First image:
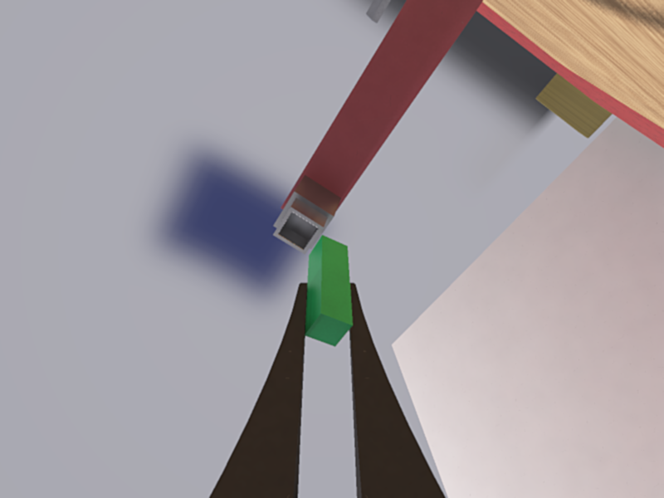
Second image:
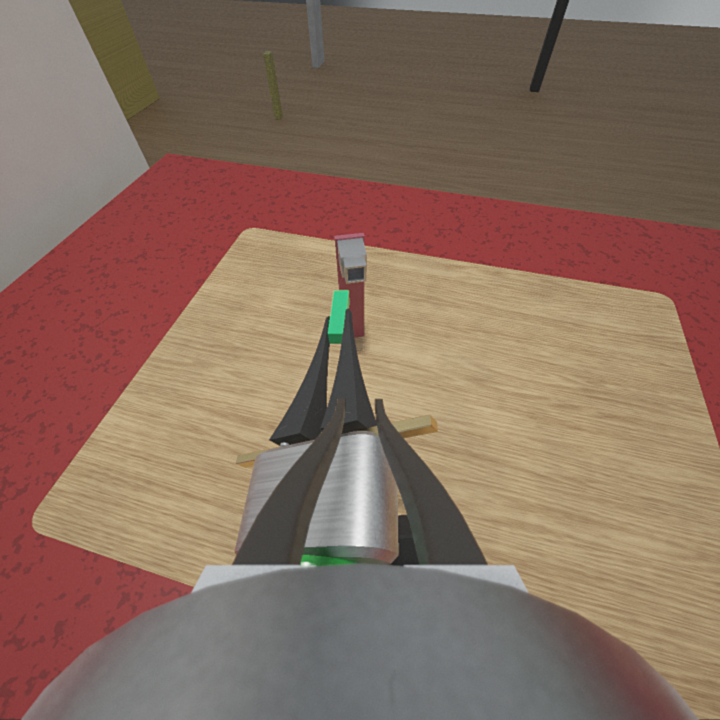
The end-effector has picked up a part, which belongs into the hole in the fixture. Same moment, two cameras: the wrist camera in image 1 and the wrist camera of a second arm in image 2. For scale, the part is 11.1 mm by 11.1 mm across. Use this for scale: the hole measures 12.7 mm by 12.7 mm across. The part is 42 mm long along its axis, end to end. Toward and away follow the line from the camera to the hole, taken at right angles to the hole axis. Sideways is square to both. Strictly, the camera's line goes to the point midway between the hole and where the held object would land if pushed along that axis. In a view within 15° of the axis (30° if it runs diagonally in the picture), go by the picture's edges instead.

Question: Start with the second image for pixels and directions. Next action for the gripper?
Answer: Swing the part's tail end 12° right and 2° farther from the camera, pivoting on its tip. Turn it 2° clockwise, as seen from its tail end. Move the part 14.0 mm right and 5.9 mm closer to the camera. Then push it straight in.
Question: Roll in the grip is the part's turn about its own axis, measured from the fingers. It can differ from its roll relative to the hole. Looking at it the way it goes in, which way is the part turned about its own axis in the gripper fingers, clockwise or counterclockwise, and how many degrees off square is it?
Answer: 28° clockwise
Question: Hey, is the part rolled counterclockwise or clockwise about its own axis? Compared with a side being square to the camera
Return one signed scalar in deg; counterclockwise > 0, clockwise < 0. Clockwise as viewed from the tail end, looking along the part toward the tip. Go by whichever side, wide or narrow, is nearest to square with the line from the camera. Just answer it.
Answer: 10
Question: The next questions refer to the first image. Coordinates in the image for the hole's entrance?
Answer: [297, 231]
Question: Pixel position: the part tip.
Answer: [328, 250]
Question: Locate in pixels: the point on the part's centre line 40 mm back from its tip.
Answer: [328, 326]
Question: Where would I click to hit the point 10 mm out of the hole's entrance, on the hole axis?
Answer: [292, 242]
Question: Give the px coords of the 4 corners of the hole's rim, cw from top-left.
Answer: [292, 211], [318, 228], [303, 249], [278, 234]
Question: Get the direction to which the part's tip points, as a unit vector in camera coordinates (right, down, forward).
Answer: [0.00, -0.60, 0.80]
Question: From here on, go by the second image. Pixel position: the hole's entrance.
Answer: [356, 274]
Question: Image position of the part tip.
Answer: [341, 295]
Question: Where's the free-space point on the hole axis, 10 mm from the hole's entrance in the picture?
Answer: [358, 283]
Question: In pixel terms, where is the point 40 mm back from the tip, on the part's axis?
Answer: [337, 336]
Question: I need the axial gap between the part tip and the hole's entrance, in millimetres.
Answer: 13.1 mm
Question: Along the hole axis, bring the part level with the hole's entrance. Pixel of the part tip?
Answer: [339, 284]
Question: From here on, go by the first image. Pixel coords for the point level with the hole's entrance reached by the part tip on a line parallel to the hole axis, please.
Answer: [333, 235]
